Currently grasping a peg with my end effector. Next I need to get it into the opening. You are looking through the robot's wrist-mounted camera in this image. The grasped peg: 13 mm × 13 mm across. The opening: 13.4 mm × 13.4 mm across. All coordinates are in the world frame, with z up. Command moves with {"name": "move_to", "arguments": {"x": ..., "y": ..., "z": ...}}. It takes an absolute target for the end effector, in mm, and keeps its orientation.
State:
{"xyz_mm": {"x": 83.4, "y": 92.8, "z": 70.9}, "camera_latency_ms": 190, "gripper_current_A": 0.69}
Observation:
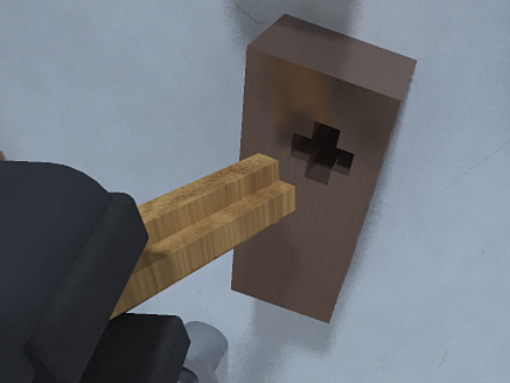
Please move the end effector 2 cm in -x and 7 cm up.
{"name": "move_to", "arguments": {"x": 63.4, "y": 92.8, "z": 140.9}}
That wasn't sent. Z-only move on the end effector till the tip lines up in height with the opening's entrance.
{"name": "move_to", "arguments": {"x": 83.4, "y": 92.8, "z": 59.7}}
